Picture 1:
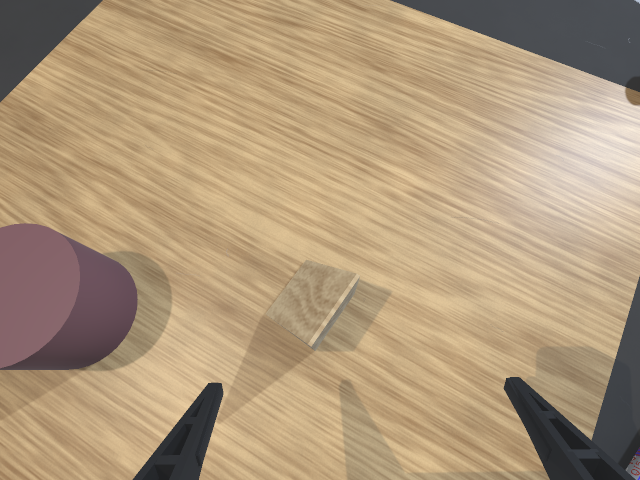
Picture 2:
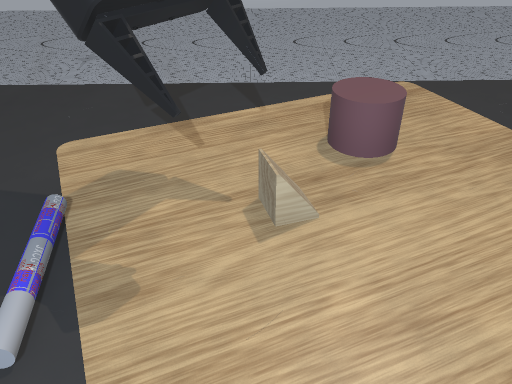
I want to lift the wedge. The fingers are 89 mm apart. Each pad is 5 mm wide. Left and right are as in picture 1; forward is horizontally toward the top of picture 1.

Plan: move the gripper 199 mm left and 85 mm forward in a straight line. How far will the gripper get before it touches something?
All the way
